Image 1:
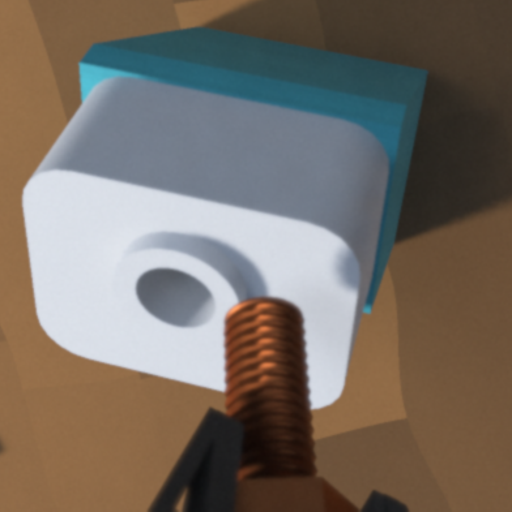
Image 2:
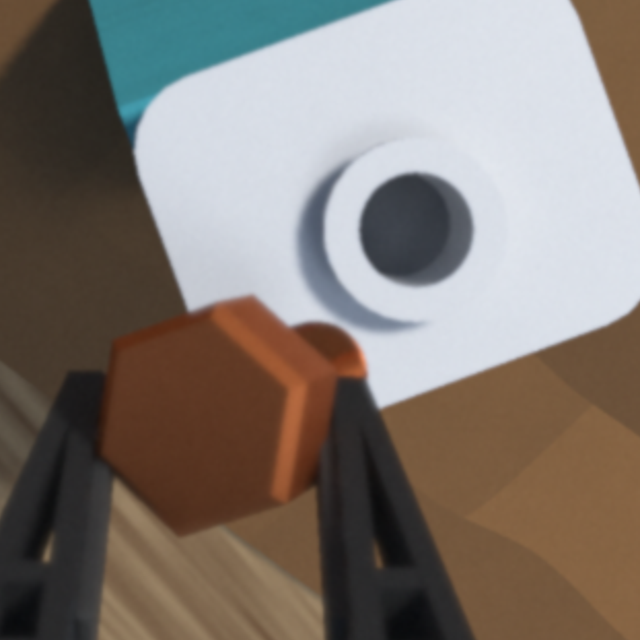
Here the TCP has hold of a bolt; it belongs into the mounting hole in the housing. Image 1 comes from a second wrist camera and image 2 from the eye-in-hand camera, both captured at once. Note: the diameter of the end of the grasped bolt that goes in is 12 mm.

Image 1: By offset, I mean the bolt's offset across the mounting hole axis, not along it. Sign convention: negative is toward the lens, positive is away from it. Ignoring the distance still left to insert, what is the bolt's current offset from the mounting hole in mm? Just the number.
-14.1

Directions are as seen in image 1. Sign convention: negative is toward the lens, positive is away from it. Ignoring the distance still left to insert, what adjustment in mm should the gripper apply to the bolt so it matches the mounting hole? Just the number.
14.1

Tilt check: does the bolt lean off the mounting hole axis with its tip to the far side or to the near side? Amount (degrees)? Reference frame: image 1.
Near side, 3°

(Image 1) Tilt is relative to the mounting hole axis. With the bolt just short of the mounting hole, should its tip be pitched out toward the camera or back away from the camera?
Back away from the camera

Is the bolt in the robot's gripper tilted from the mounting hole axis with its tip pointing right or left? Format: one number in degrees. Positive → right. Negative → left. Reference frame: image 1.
-19

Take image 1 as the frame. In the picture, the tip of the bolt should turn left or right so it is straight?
right

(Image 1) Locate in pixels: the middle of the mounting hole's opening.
[175, 298]

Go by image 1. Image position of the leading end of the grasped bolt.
[263, 318]

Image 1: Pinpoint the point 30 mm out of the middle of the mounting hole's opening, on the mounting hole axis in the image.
[104, 453]

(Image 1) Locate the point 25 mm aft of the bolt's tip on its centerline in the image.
[272, 481]

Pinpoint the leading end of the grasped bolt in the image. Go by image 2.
[318, 372]

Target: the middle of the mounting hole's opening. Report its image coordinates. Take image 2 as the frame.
[416, 229]

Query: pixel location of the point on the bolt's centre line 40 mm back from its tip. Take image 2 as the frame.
[195, 421]

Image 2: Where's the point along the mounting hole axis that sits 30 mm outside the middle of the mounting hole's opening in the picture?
[452, 241]

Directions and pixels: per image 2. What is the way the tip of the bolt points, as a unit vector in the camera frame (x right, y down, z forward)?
[0.32, -0.01, 0.95]

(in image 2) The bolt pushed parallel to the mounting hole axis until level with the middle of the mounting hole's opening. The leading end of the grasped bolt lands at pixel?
[314, 362]

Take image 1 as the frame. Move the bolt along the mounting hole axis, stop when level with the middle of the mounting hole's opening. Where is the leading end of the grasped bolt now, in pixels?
[278, 275]

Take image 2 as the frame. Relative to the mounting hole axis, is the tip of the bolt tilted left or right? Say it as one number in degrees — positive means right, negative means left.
19

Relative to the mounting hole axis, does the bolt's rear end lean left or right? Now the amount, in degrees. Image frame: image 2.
Left, 19°
